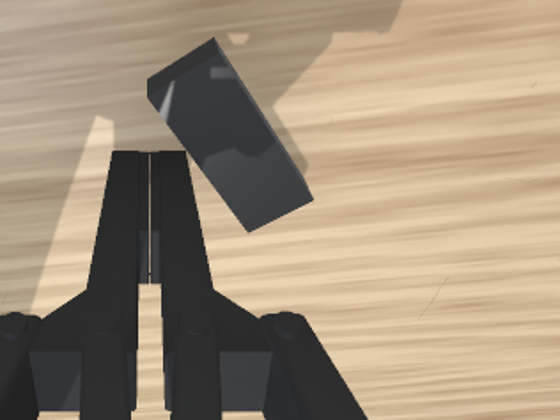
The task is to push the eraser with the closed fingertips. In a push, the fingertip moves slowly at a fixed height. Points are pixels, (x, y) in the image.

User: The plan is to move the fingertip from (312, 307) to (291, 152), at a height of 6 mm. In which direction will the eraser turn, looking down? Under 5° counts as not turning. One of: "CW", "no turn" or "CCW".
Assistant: CCW
